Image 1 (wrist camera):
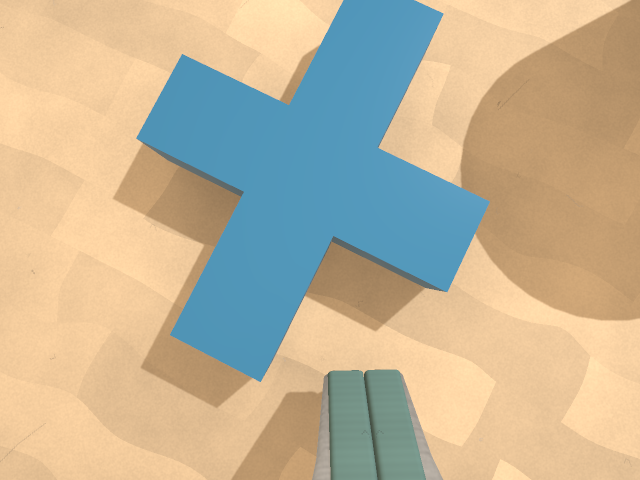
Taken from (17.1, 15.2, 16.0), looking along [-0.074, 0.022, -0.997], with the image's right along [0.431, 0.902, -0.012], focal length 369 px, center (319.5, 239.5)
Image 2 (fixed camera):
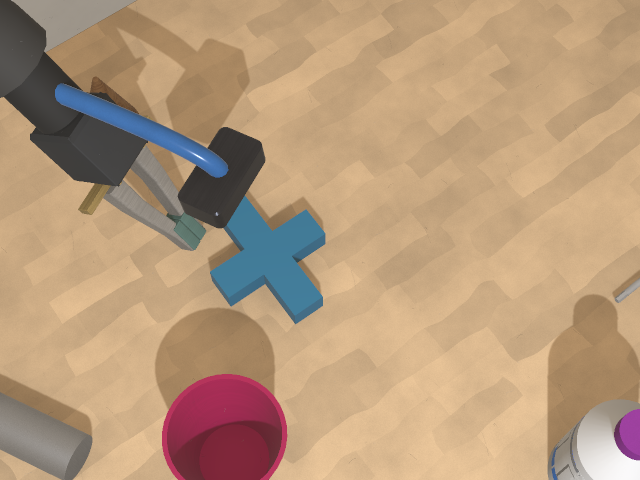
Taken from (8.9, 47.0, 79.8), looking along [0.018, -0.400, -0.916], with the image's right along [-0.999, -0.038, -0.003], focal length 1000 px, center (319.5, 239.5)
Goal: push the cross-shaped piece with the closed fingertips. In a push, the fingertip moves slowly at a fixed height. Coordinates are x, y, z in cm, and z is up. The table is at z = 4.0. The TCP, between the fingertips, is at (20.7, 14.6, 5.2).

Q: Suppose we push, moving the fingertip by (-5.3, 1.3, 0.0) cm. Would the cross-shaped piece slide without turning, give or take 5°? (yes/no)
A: yes

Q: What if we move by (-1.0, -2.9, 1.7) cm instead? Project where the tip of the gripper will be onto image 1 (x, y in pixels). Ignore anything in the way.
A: (241, 432)

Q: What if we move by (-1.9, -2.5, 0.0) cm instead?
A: (254, 371)

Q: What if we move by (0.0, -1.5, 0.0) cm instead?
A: (316, 415)

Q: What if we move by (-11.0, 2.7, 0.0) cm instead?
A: (283, 23)
